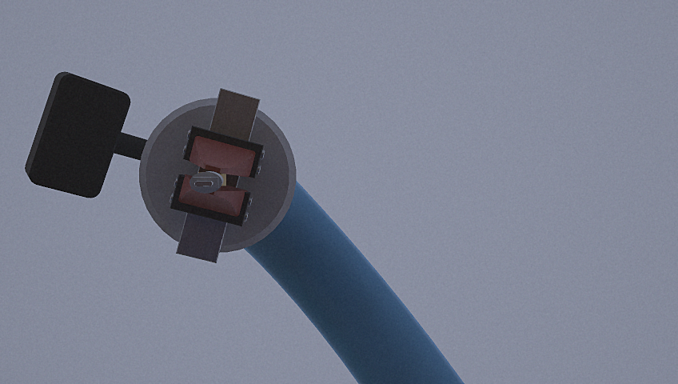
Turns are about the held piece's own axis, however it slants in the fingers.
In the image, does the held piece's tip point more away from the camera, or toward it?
Toward
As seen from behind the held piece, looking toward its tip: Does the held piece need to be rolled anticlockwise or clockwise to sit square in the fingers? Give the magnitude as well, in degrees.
Anticlockwise, 16°
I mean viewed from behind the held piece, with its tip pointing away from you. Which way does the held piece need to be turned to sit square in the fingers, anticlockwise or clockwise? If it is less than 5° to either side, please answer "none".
Anticlockwise
